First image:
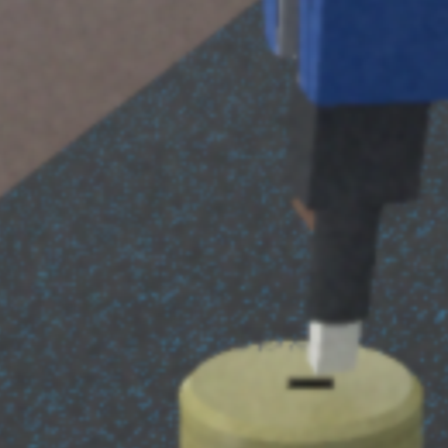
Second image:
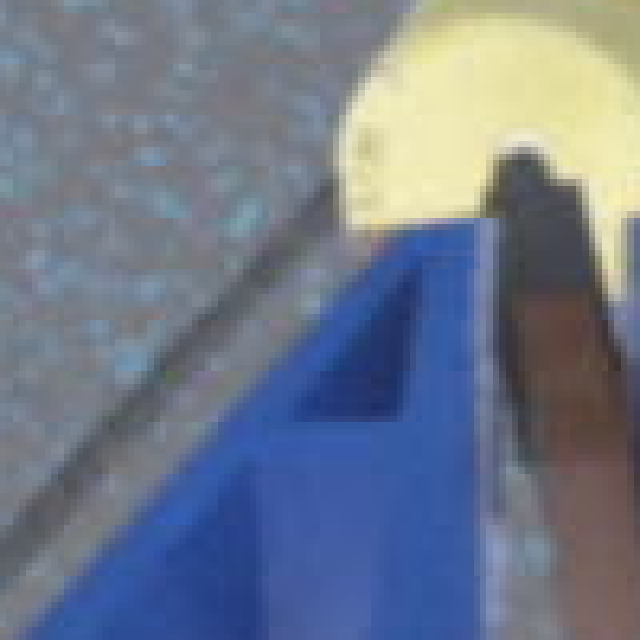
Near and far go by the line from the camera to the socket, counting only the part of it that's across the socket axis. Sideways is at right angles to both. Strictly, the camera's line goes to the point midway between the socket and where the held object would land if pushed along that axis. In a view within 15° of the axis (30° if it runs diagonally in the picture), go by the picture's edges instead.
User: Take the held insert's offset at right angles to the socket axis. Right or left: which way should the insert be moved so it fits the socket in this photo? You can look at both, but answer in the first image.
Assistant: left

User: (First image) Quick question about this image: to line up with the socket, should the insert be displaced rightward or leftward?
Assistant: It should be displaced leftward.

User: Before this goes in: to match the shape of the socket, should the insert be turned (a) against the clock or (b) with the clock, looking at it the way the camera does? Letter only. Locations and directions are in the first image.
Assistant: b

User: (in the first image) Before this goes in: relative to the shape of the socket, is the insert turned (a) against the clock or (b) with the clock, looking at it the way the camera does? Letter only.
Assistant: a

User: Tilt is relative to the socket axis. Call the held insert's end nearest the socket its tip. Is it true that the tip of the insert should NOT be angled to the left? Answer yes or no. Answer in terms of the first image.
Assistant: yes

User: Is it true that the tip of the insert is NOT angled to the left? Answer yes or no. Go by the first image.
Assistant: no

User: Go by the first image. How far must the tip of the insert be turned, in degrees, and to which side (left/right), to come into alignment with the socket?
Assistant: 4.7 degrees, right

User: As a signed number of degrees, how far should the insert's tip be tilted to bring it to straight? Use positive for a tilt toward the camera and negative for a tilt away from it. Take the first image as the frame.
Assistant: +11.9°

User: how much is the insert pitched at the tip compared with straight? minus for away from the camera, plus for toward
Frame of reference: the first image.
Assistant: -11.9°

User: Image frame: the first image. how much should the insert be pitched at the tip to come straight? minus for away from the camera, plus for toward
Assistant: +11.9°
